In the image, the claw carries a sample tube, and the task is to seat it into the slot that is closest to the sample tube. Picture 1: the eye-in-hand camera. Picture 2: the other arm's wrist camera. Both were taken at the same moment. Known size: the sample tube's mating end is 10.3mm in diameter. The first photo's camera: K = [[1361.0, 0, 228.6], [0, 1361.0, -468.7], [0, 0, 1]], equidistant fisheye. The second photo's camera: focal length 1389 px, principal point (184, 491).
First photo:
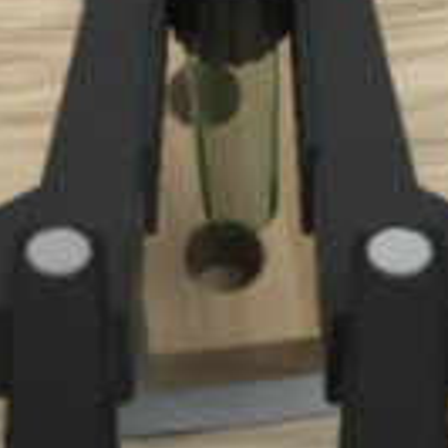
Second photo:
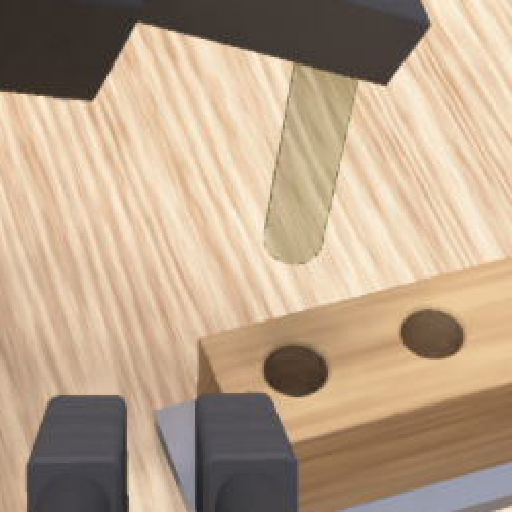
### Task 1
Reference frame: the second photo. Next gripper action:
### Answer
Tilt the sample tube's rear end 4 deg left and 3 deg toward the camera, pivoting on its tip. Move the sample tube 3.4 mm right and 3.5 mm away from the camera. Then push it straight in.
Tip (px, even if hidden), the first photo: (240, 203)
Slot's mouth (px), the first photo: (225, 255)
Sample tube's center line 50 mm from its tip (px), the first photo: (230, 17)
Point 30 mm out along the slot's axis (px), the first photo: (224, 196)
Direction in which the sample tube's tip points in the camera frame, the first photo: [0.03, 0.78, 0.62]
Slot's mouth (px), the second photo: (295, 369)
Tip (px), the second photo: (291, 245)
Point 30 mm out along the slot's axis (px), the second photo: (308, 268)
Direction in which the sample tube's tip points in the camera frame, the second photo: [-0.08, 0.56, 0.83]
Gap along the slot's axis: 39.7 mm
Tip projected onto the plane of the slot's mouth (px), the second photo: (277, 381)
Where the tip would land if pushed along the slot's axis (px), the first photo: (238, 280)
